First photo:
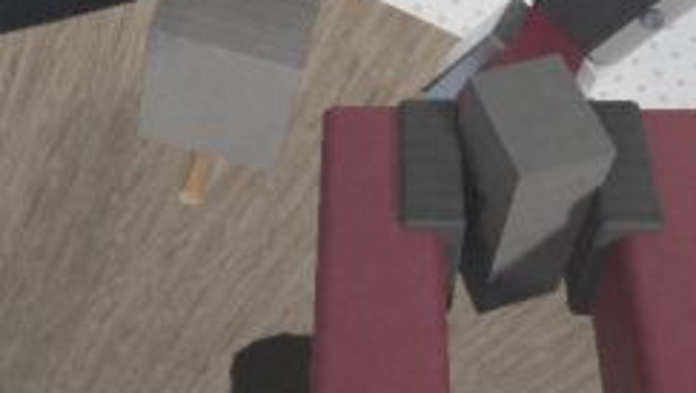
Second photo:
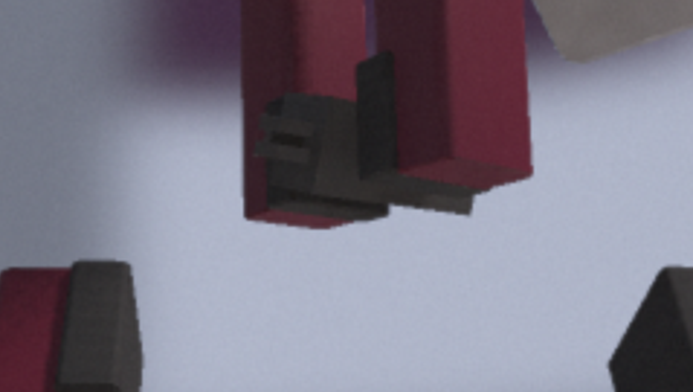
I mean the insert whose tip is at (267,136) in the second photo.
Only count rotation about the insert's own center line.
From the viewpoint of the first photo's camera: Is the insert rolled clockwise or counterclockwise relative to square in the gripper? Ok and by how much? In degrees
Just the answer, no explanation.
Counterclockwise, 19 deg
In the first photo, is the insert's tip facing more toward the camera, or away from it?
Away
